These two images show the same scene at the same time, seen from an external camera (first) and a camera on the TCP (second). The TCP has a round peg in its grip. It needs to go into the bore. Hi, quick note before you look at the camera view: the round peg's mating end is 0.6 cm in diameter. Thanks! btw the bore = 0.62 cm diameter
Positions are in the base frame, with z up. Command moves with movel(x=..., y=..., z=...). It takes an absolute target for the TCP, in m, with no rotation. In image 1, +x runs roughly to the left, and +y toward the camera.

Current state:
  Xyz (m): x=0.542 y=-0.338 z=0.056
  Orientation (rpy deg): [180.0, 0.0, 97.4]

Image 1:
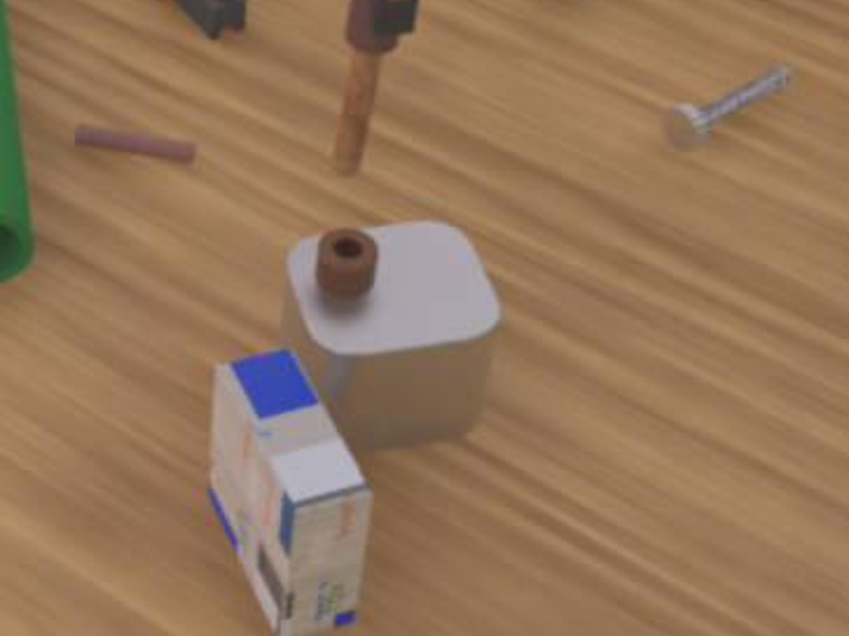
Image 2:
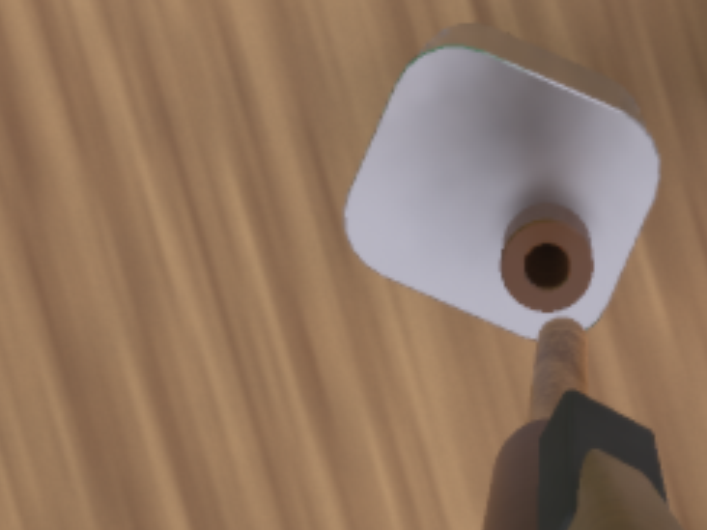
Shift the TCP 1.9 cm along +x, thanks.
movel(x=0.561, y=-0.338, z=0.056)
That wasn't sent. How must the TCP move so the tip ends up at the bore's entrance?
movel(x=0.540, y=-0.338, z=0.034)
